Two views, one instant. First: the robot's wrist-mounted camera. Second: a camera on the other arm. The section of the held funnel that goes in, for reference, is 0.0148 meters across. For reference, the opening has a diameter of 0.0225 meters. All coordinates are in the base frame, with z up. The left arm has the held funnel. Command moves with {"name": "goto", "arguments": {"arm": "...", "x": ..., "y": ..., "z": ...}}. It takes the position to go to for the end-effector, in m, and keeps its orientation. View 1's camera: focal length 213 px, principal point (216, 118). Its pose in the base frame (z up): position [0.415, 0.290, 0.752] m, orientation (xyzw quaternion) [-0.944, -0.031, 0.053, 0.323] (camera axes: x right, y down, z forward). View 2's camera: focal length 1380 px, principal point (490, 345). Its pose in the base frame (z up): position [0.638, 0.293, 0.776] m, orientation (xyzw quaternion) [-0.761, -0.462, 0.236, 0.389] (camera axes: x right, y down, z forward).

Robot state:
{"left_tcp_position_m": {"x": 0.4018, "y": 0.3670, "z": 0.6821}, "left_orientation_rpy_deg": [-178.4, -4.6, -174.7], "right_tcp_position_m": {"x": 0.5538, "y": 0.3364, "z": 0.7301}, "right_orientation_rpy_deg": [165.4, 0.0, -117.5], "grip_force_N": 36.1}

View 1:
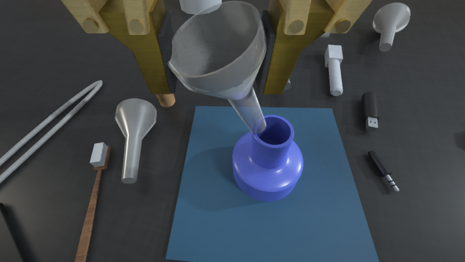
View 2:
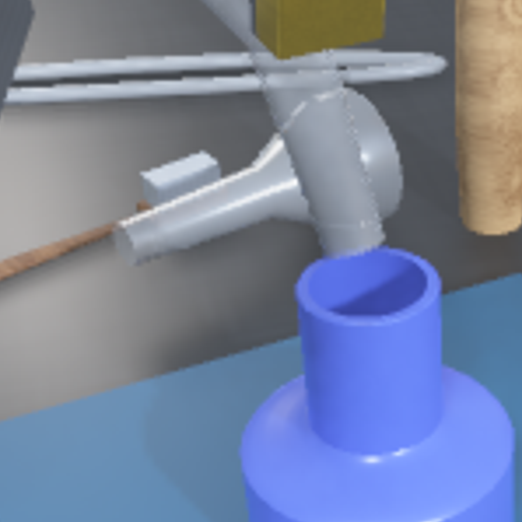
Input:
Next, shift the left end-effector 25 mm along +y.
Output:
{"name": "goto", "arguments": {"arm": "left", "x": 0.4018, "y": 0.3920, "z": 0.6821}}

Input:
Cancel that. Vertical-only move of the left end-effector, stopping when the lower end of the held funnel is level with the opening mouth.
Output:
{"name": "goto", "arguments": {"arm": "left", "x": 0.4018, "y": 0.3670, "z": 0.6800}}

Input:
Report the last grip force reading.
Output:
36.1 N
